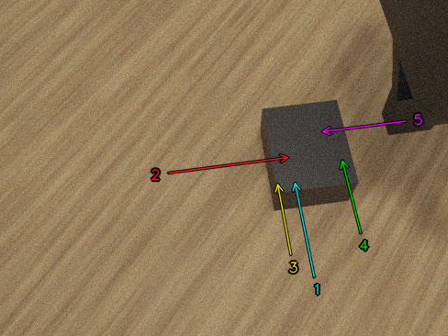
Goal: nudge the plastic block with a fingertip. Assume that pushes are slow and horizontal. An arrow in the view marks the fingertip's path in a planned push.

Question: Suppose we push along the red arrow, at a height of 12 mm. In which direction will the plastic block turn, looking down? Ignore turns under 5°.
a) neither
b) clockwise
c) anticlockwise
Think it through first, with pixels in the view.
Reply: The push goes from (168, 172) to (287, 157).
In the view, it goes mostly right.
The center of mass is at (305, 155).
The push's line passes through the center of mass.
Pushing right, through the center of mass, slides it with almost no turn.
Answer: a
